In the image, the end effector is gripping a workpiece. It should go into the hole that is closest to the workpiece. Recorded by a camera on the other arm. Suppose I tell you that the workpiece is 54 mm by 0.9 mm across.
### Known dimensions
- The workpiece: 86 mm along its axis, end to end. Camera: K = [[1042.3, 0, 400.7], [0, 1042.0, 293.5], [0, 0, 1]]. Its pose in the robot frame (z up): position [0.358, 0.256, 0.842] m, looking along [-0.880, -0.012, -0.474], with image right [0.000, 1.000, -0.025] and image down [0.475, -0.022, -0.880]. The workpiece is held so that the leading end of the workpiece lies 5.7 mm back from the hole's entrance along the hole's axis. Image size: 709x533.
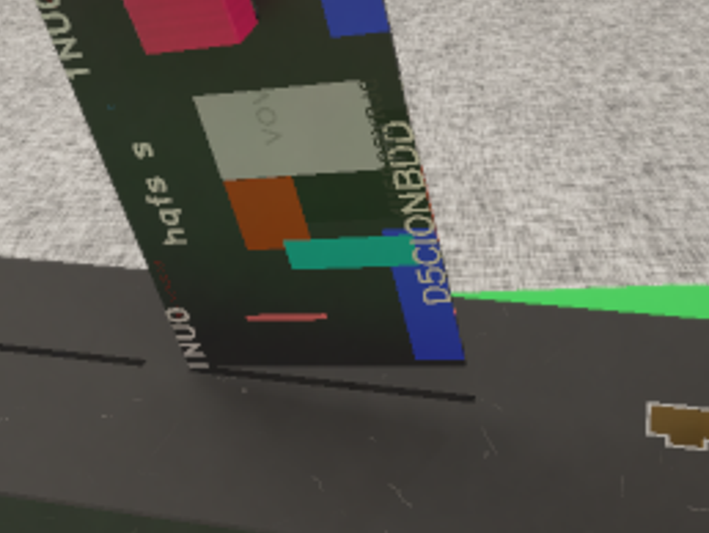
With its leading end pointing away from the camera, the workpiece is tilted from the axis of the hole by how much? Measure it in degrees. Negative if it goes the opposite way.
-3
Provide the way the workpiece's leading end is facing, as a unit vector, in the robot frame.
[-0.11, 0.19, -0.98]
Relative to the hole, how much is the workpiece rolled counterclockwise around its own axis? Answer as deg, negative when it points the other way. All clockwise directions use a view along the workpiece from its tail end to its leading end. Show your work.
Across its leading end, its midline runs from (197, 366) to (459, 365)
Matched to the hole, that would run from (196, 368) to (459, 363)
So it's rolled about 1° clockwise
=> -1
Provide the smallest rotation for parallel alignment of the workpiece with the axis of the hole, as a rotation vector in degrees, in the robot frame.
[-9, 2, 1]
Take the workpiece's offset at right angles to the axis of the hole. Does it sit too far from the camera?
No.
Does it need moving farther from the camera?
Yes.
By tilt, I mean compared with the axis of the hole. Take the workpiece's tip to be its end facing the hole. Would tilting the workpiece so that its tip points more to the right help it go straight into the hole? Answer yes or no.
no
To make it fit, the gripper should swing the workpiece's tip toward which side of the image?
Left
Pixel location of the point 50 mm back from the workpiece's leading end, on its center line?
(241, 118)
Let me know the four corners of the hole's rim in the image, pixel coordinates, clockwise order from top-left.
(193, 364), (473, 395), (472, 403), (189, 371)
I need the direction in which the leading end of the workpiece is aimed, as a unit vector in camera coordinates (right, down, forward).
[0.21, 0.80, 0.56]
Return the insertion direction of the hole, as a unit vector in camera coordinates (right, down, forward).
[0.06, 0.80, 0.59]
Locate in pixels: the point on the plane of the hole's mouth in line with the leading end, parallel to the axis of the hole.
(325, 389)
